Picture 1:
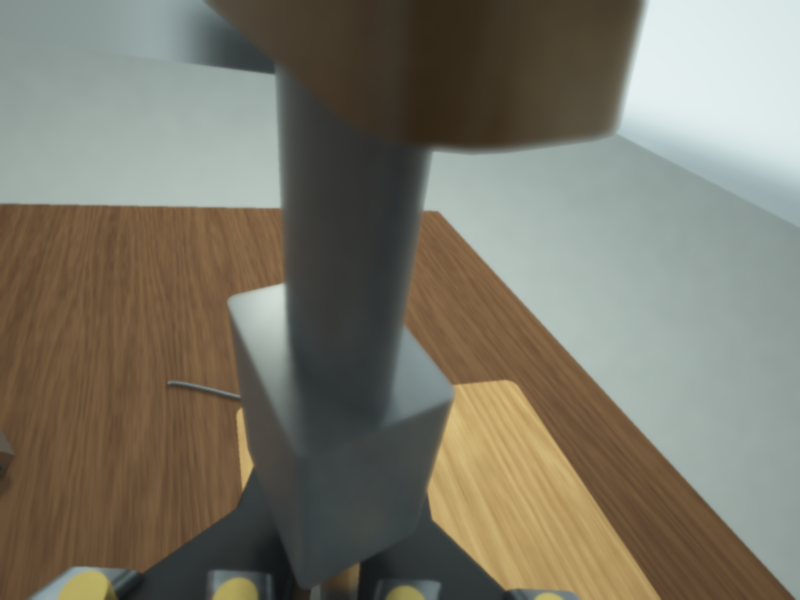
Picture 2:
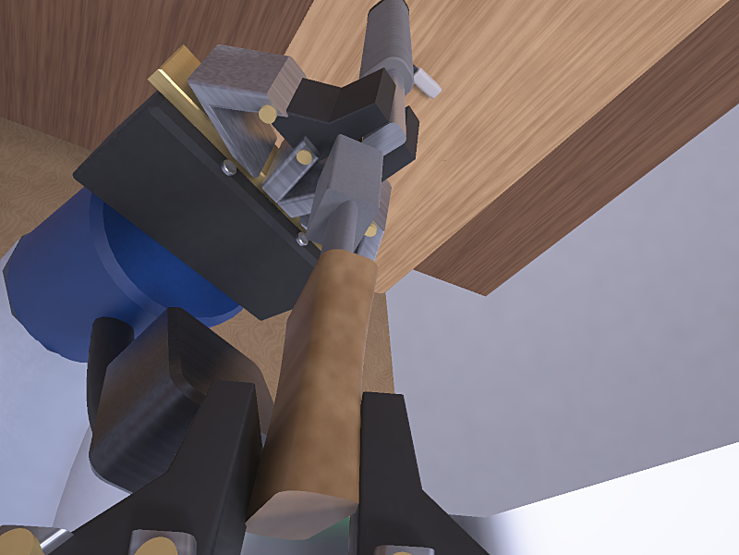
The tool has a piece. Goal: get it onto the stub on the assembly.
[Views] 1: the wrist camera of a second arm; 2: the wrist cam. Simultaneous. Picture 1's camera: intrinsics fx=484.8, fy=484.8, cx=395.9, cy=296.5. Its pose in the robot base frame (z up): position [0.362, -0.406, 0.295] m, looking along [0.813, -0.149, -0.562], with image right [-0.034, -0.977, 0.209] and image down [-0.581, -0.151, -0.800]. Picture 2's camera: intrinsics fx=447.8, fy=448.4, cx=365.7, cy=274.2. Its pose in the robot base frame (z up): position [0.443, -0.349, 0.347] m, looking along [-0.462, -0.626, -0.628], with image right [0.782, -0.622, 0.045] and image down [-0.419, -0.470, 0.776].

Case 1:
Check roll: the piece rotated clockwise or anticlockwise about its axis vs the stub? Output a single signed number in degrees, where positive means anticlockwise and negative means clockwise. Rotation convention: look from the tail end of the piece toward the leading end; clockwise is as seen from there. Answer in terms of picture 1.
31
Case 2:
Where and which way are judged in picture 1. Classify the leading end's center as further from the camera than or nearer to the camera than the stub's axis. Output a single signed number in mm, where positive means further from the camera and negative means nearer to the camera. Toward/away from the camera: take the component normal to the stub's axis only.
-10.8
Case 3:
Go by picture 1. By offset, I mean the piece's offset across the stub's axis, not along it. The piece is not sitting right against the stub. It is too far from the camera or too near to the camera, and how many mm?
Too near to the camera, by 10.8 mm.
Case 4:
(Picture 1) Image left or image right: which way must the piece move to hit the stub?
Image right
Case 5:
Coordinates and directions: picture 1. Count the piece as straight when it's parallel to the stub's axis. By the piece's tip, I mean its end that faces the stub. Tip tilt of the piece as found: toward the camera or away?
As found, the tip is tilted 4° away from the camera.
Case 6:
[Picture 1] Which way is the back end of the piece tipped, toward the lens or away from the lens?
Toward the lens
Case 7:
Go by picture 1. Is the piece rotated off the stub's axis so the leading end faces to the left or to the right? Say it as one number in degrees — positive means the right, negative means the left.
-2
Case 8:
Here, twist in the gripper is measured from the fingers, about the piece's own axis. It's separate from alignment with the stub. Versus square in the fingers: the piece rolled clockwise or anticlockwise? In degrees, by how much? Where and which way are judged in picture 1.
18° clockwise
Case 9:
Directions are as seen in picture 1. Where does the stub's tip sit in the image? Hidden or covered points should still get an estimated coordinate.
[343, 432]
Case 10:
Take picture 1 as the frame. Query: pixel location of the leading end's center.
[327, 485]
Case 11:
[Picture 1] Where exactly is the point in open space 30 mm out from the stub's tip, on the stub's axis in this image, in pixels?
[343, 238]
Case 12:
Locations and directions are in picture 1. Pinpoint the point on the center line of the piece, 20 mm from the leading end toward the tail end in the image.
[333, 364]
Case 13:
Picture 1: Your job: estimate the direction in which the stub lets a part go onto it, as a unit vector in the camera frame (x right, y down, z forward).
[-0.07, 0.81, 0.58]
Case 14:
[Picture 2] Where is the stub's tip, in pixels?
[383, 141]
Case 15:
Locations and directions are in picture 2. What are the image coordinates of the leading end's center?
[349, 168]
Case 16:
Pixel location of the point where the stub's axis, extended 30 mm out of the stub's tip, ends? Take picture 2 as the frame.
[381, 206]
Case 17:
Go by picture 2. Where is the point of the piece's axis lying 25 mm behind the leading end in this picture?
[339, 230]
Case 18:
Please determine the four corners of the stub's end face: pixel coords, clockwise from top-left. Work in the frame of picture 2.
[358, 143], [395, 119], [409, 140], [373, 162]
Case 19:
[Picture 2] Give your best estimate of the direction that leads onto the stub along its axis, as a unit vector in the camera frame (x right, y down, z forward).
[0.05, -0.70, 0.71]
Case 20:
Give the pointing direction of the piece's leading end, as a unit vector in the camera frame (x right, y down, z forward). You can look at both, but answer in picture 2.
[0.07, -0.75, 0.65]
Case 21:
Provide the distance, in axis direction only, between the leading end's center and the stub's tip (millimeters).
4.3
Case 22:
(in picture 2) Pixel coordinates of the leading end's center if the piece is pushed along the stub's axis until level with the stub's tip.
[350, 160]
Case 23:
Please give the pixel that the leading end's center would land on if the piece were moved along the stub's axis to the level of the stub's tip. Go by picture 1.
[328, 507]
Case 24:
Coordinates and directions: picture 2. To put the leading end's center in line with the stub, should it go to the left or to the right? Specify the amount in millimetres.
8.8 mm right
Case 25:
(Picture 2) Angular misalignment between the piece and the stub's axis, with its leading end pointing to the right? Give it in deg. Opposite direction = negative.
1
